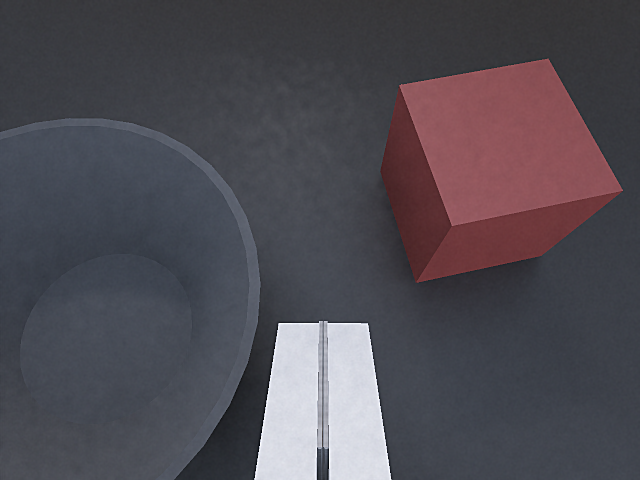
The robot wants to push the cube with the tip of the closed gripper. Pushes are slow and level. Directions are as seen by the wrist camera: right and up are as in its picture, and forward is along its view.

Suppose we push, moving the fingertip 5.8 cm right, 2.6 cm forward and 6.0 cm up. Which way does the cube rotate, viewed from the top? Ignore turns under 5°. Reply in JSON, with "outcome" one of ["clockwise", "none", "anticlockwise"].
{"outcome": "anticlockwise"}

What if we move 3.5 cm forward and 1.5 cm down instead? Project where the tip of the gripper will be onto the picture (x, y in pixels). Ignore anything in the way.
(322, 361)

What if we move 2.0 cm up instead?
(323, 279)

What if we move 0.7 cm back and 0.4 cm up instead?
(323, 339)

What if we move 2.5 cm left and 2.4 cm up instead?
(242, 269)

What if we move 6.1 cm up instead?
(323, 147)

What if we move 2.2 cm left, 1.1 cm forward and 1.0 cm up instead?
(256, 307)

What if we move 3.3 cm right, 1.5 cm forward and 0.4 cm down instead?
(418, 347)
